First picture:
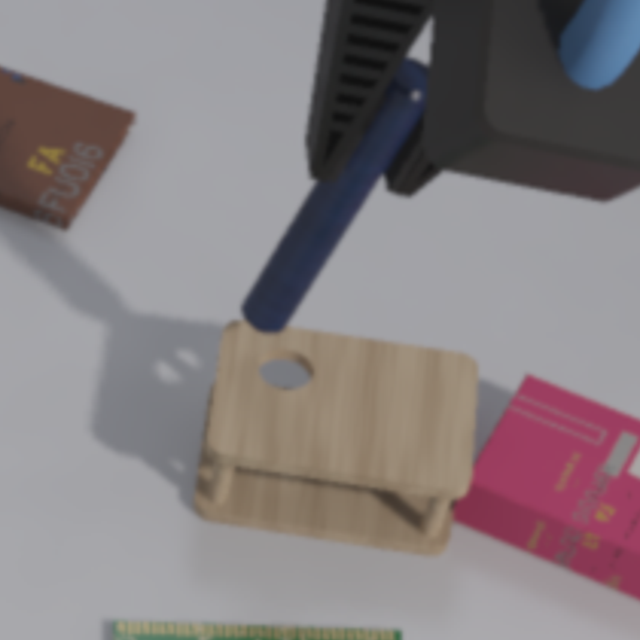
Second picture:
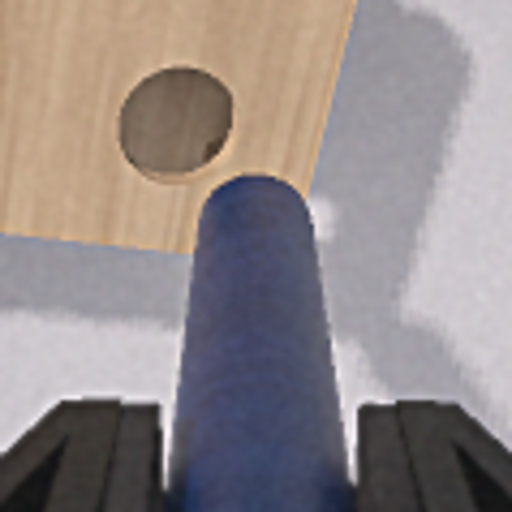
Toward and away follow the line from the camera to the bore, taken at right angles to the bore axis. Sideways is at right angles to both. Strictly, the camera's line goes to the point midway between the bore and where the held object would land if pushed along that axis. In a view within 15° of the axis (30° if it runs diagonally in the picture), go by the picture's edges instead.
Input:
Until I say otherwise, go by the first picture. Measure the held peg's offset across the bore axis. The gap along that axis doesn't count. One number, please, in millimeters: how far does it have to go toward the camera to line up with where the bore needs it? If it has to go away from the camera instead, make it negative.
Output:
+6.0 mm
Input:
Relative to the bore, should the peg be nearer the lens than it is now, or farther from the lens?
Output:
Nearer
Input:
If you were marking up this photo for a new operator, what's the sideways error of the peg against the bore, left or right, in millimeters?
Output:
Left, 8.6 mm
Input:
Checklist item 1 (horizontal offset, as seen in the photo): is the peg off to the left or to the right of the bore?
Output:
Left
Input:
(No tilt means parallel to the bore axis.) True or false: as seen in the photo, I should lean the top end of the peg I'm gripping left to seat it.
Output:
True
